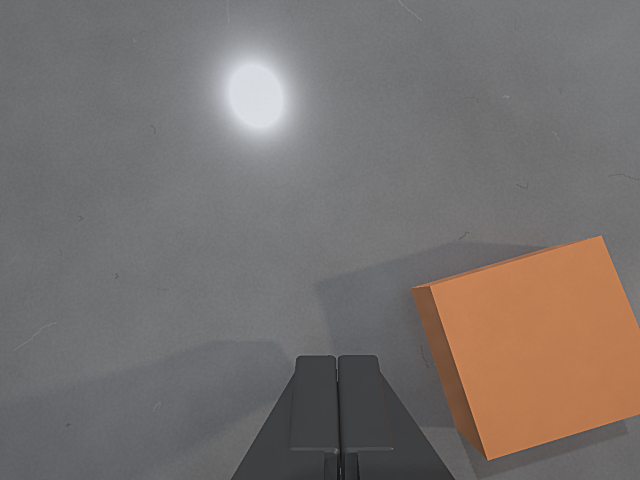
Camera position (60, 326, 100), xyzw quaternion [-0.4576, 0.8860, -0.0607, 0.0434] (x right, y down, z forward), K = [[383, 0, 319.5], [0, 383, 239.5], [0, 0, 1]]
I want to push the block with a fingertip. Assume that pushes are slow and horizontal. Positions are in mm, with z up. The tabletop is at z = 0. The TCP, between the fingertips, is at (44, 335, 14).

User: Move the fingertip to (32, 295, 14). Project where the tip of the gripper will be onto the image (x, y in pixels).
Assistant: (519, 318)

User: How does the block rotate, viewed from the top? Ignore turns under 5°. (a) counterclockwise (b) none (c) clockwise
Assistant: c
